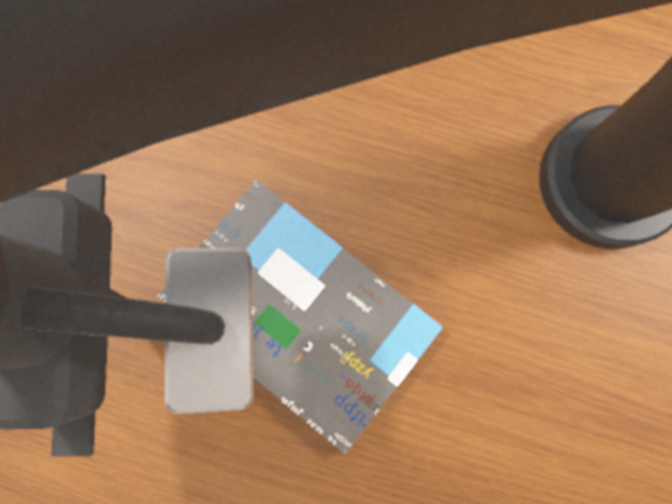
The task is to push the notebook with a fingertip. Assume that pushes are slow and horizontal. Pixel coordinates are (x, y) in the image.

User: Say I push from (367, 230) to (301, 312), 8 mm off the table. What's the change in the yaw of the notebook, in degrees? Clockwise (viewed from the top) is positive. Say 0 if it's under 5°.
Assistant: 0
